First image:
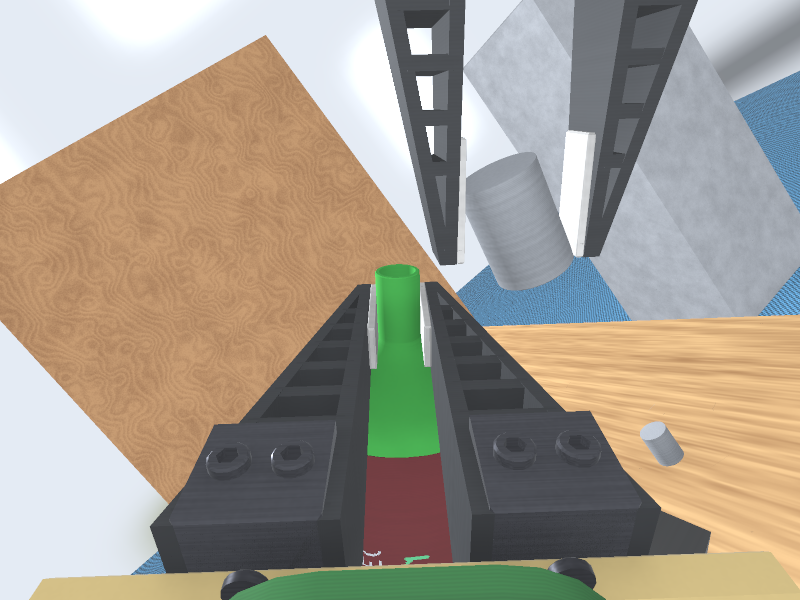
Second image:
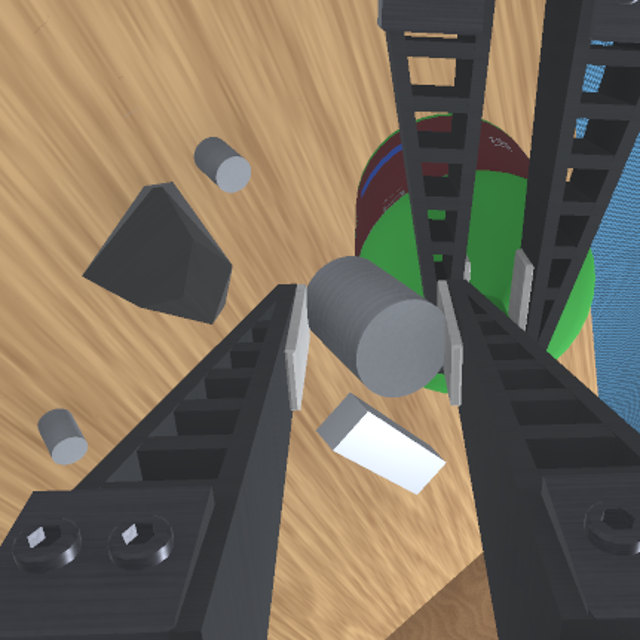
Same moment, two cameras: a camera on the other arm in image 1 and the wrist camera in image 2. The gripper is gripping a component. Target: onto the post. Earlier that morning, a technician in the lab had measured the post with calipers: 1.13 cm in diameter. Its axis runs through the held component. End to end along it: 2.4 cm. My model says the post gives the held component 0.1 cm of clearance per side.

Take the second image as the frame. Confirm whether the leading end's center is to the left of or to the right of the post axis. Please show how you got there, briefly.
Leading end at (345, 299), post at (495, 355)
Gap along the axis ≈ 3.8 mm
Pushed straight on, it lands at (345, 291)
Its miss has a component of 137.2 px to the left
Scale that way ≈ 4.99 px/mm
Offset = 137.2 / 4.99 = 27.5 mm
Final answer: Left
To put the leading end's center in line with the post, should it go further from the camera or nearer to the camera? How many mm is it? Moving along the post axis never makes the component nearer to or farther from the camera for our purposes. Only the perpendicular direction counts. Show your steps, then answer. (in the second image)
The second image: leading end at (345, 299), post at (495, 355)
The first image: leading end at (534, 268), post at (397, 270)
Let g be the gap along the axis, d the offset away from the second image's camera, and s the offset to the right in the second image
s ≈ -27.5 mm
In the second image it looks -18.8 mm out along the axis: 0.51 g + 0.85 d + 0.15 s = -18.8
In the first image it looks -0.6 mm out along the axis: 0.95 g + 0.31 d - 0.07 s = -0.6
Solving: g = 3.7 mm, d = -19.5 mm
Final answer: Further, 19.5 mm
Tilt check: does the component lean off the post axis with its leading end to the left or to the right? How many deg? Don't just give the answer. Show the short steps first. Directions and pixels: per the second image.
Leading end at (345, 299)
20 mm back along its center line: (393, 340)
If it were straight, that would be at (343, 350)
The difference has a component of 50.6 px to the right
At about 5.91 px/mm, that's 50.6 / 5.91 = 8.6 mm
Its rear end leans asin(8.6 / 20) = 25° that way, so its leading end points to the left
Final answer: Left, 25°
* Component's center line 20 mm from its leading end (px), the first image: (501, 189)
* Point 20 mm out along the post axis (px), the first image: (394, 191)
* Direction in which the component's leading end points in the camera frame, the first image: [0.45, 0.80, 0.39]
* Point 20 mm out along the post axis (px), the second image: (512, 409)
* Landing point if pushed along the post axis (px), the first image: (533, 284)
